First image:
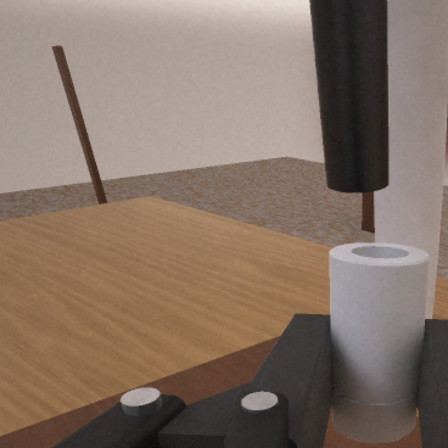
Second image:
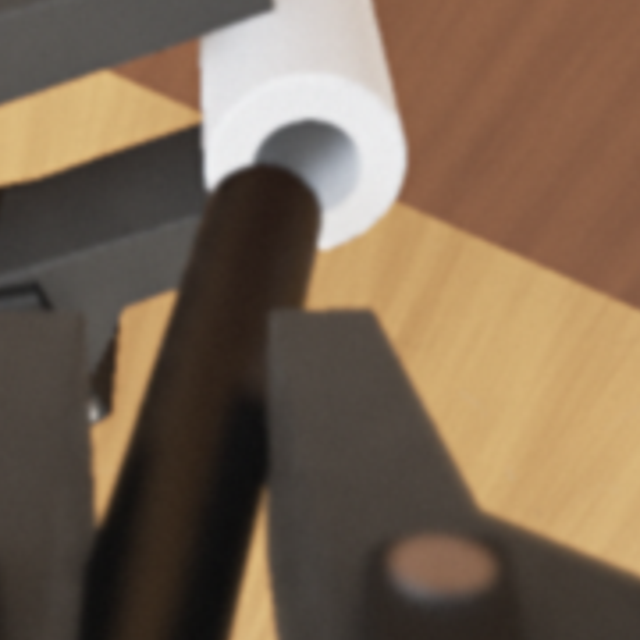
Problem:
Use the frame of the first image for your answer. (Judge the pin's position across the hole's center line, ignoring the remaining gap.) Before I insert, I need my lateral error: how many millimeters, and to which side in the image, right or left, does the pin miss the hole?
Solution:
4.3 mm, left

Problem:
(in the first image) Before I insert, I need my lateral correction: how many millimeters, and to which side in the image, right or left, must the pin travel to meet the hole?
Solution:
4.3 mm, right

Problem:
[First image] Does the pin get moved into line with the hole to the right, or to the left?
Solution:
right

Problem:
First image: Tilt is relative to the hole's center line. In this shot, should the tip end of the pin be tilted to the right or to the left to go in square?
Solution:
It should be tilted to the left.

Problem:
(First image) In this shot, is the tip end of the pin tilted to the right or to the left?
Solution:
It's tilted to the right.

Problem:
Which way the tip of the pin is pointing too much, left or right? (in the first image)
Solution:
It points too much to the right.

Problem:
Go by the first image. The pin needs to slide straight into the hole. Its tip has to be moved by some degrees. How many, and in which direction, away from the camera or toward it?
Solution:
12 degrees, toward the camera.

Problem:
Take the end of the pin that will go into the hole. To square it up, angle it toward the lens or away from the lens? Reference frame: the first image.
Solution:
Toward the lens

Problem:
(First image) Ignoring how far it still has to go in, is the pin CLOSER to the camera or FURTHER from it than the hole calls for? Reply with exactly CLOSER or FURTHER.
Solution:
CLOSER

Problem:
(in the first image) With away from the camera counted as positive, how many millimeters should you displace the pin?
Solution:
3.4 mm
